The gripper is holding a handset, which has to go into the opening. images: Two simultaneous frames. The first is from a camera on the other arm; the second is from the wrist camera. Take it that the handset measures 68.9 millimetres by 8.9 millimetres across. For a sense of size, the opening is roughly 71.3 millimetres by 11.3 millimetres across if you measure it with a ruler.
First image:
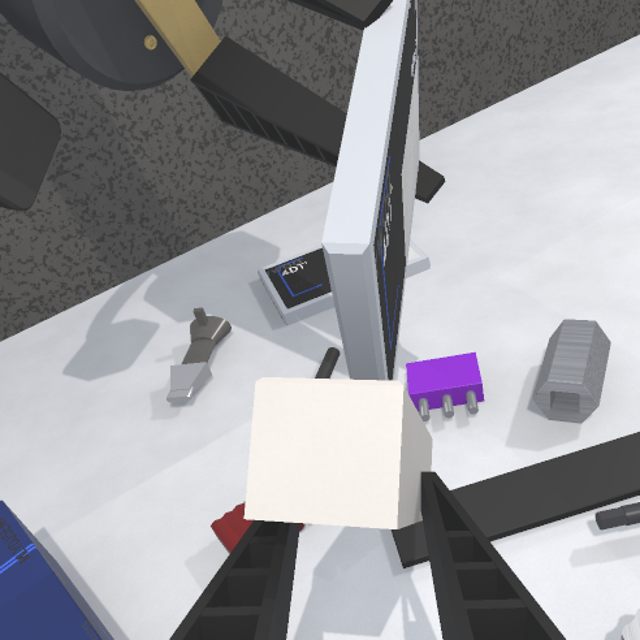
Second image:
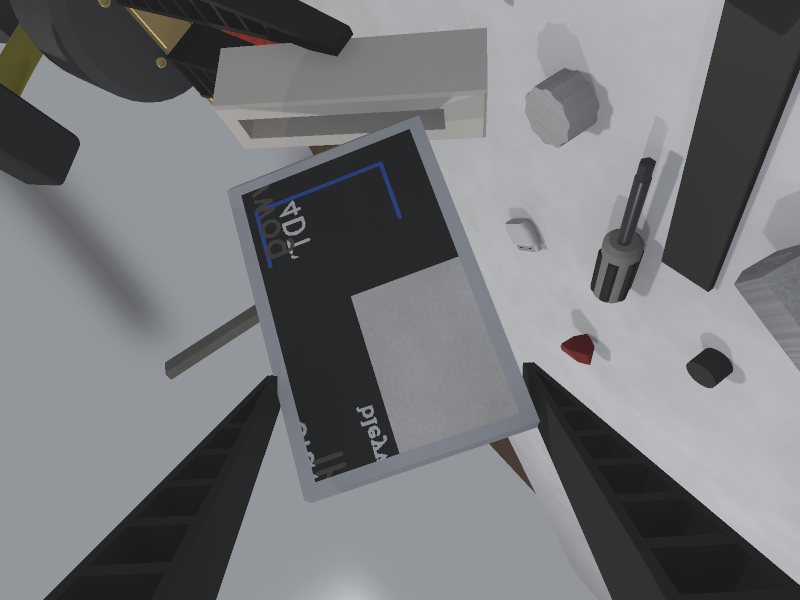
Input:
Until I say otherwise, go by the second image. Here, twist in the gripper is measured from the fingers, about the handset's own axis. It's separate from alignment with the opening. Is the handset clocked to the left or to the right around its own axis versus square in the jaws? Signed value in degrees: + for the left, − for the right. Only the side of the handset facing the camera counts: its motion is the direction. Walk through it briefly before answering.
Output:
Across its tip, its midline runs from (236, 191) to (415, 120)
Square in the fingers, that would run from (229, 184) to (416, 130)
So it's rolled about 9° to the left
Final answer: 9
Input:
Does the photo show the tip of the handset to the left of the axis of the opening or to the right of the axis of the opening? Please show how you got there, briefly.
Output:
Tip at (324, 156), opening at (341, 124)
Gap along the axis ≈ 12.7 mm
Pushed straight in, it lands at (327, 124)
Its miss has a component of 14.4 px to the left
Scale that way ≈ 2.92 px/mm
Offset = 14.4 / 2.92 = 4.9 mm
Final answer: Left
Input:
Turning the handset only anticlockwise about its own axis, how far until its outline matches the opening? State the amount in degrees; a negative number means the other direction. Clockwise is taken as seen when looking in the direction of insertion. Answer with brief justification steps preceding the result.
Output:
Across its tip, its midline runs from (236, 191) to (415, 120)
Matched to the opening, that would run from (234, 190) to (416, 122)
So it's rolled about 2° anticlockwise
Final answer: -2
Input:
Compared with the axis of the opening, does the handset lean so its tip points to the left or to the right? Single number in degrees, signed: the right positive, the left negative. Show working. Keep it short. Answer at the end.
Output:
Tip at (324, 156)
50 mm back along its center line: (366, 289)
If it were straight, that would be at (312, 298)
The difference has a component of 53.4 px to the right
At about 3.21 px/mm, that's 53.4 / 3.21 = 16.6 mm
Its back end leans asin(16.6 / 50) = 19° that way, so its tip points to the left
Final answer: -19
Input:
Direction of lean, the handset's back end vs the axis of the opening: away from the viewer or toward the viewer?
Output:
Toward
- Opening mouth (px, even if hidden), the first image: (364, 411)
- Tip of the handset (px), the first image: (361, 352)
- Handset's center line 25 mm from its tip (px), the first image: (373, 266)
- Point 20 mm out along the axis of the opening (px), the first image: (369, 327)
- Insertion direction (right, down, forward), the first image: [-0.06, 0.99, -0.16]
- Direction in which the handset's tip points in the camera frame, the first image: [-0.13, 0.87, -0.48]
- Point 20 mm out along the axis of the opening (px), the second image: (337, 176)
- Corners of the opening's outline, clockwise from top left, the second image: (237, 120), (443, 108), (445, 129), (251, 138)
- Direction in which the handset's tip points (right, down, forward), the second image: [-0.31, -0.91, 0.28]
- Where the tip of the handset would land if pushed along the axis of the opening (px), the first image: (358, 408)
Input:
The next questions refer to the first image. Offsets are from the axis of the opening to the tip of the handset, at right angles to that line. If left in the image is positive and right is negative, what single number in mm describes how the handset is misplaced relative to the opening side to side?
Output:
+1.5 mm
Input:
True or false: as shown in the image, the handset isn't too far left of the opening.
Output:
False
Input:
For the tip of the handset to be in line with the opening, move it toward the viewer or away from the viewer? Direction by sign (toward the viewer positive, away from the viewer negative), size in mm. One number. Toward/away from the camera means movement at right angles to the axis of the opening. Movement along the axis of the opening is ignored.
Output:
-4.8
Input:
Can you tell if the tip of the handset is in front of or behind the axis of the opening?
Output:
In front
